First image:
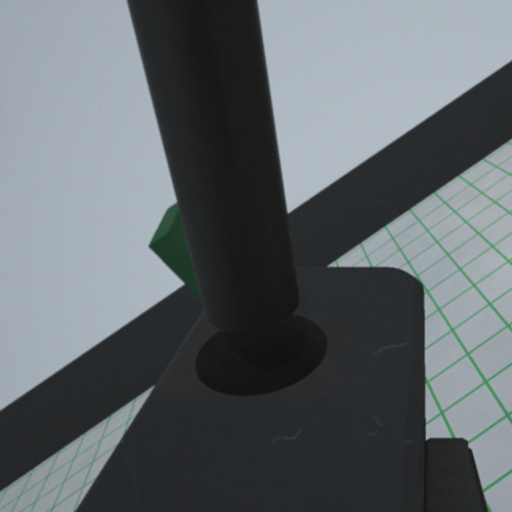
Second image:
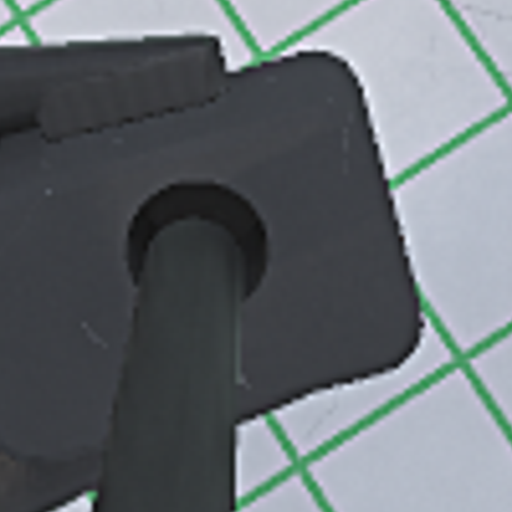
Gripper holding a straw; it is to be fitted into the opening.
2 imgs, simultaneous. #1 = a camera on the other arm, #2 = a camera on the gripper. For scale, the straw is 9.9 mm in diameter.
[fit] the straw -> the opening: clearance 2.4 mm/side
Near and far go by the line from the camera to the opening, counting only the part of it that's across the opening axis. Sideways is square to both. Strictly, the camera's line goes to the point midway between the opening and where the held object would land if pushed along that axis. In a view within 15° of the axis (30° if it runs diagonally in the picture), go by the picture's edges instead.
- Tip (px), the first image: (253, 304)
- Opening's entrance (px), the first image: (263, 350)
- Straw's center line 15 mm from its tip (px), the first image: (228, 174)
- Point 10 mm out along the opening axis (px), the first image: (248, 276)
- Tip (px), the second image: (194, 266)
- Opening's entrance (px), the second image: (197, 250)
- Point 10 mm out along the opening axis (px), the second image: (194, 275)
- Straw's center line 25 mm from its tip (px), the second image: (184, 339)
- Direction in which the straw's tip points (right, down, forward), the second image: [0.00, -0.21, 0.98]
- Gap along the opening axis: 0.65 cm
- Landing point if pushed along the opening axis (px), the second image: (195, 250)
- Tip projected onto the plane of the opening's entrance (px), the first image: (262, 351)
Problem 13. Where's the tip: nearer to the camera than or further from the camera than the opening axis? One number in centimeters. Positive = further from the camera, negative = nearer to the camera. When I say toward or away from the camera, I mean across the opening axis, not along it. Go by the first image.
-0.01
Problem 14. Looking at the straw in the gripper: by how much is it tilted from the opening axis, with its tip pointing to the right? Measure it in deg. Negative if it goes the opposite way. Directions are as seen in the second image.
0
